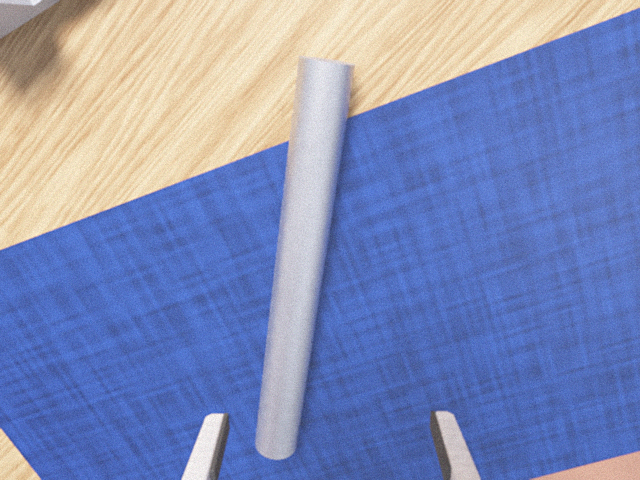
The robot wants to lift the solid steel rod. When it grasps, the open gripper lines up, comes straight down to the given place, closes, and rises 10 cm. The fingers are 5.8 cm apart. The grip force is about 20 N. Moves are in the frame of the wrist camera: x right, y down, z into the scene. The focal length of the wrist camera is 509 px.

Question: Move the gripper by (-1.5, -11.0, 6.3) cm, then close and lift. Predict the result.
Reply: It swings in the fingers, since they grip too far from its center of mass.
